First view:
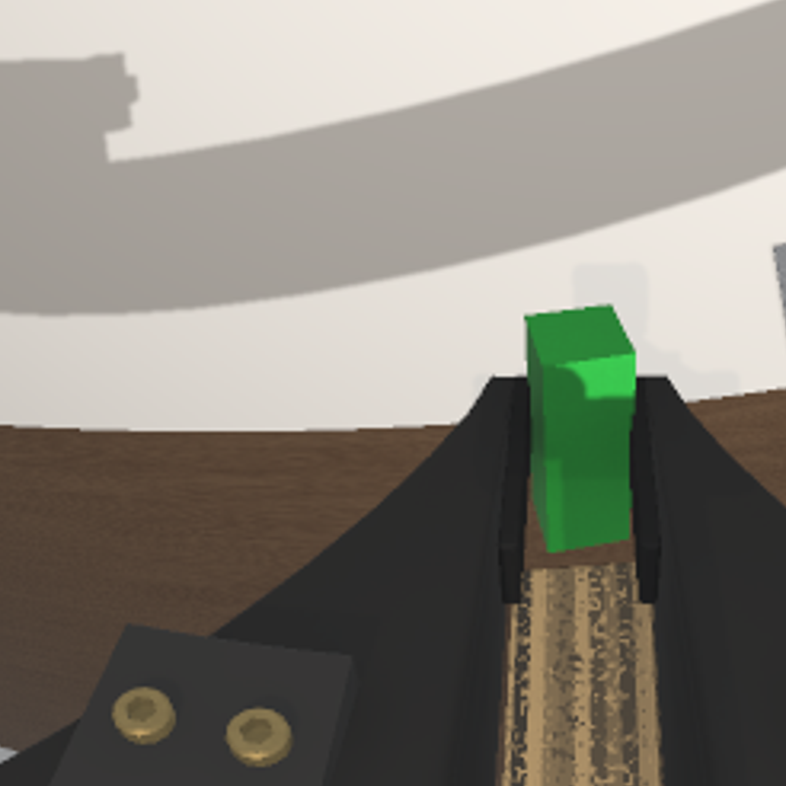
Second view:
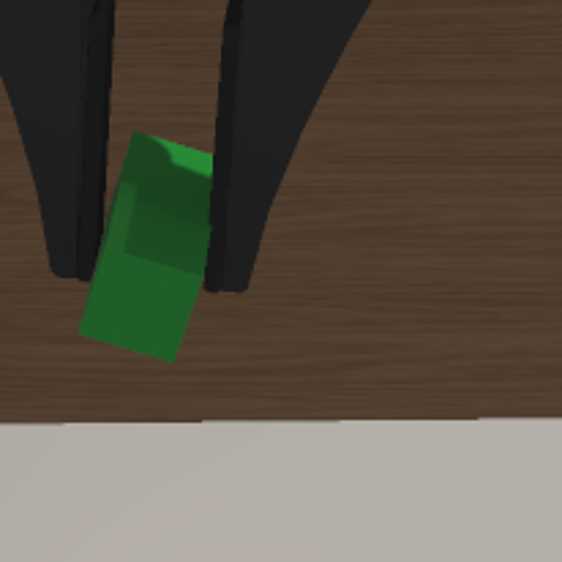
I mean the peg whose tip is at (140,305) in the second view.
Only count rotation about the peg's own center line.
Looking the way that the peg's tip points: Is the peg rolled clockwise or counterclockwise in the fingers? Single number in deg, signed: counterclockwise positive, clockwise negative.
13

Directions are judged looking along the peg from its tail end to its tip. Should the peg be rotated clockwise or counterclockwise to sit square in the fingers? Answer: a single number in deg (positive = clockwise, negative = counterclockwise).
13
